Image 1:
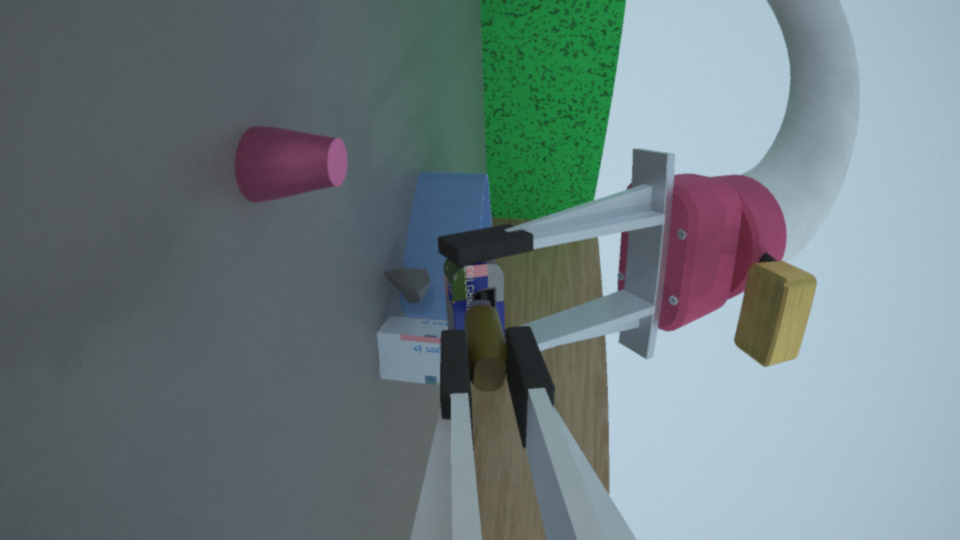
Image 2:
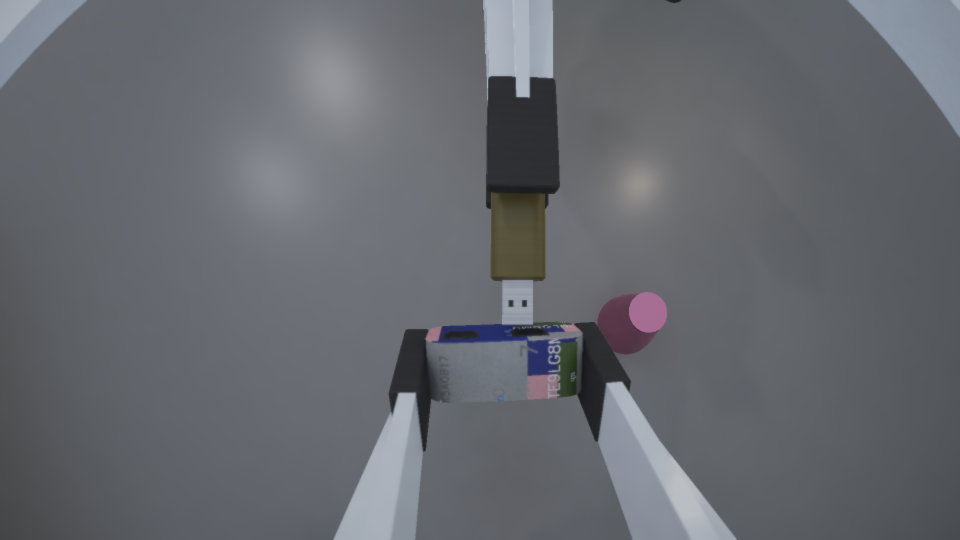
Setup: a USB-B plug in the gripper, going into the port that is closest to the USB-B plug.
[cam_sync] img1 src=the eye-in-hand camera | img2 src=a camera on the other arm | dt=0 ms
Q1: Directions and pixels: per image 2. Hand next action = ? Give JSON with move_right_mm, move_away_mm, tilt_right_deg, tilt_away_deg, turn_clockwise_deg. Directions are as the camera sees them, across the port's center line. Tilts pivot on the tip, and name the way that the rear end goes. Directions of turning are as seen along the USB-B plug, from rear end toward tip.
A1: {"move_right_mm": 2.9, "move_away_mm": -2.5, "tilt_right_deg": -1, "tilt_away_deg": -11, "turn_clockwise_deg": -8}
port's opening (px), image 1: (484, 300)
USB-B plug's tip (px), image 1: (478, 309)
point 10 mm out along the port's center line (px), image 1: (492, 312)
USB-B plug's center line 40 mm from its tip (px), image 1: (488, 366)
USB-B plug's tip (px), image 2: (517, 324)
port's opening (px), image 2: (529, 332)
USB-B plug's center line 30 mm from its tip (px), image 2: (518, 214)
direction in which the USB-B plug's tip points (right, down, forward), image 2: [-0.01, 0.99, -0.10]
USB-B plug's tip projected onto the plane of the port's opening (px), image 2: (517, 330)
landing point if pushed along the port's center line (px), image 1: (477, 308)
